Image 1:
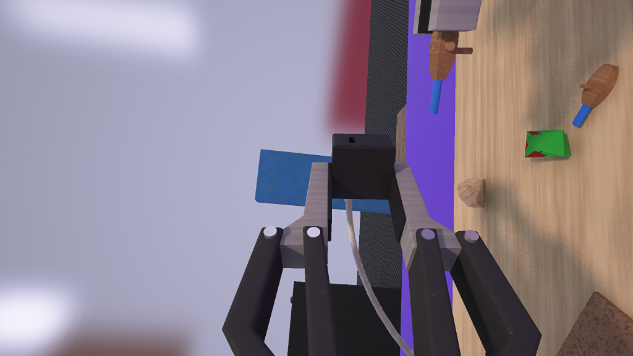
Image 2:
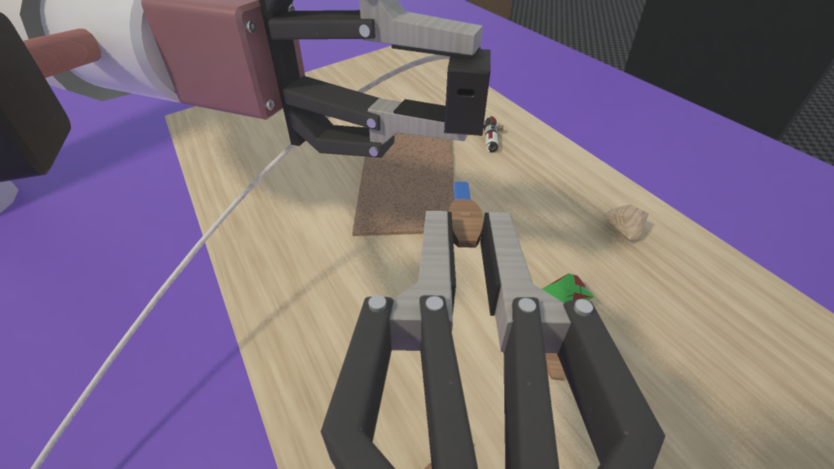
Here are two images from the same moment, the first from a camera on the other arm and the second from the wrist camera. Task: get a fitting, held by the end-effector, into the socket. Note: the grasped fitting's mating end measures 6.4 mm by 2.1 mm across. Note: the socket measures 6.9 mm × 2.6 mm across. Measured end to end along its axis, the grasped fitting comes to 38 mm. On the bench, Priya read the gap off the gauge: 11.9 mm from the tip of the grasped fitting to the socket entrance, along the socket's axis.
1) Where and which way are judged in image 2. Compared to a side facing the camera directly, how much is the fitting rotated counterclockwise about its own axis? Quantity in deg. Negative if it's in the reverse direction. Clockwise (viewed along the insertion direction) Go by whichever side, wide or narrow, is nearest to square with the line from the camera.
-9
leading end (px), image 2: (461, 183)
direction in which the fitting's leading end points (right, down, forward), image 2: [0.01, -0.67, 0.74]
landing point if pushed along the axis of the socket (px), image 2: (462, 168)
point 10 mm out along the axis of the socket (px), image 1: (353, 117)
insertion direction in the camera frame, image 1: [-0.01, 0.87, 0.49]

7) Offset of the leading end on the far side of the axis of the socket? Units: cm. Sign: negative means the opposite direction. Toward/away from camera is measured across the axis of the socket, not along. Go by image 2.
3.36
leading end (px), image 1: (433, 113)

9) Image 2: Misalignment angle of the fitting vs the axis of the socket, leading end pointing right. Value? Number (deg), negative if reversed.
-6
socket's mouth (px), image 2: (465, 92)
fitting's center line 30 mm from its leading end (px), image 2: (465, 229)
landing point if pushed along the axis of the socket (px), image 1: (428, 139)
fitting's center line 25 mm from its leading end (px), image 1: (442, 48)
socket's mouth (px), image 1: (352, 139)
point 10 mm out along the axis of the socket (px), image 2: (464, 103)
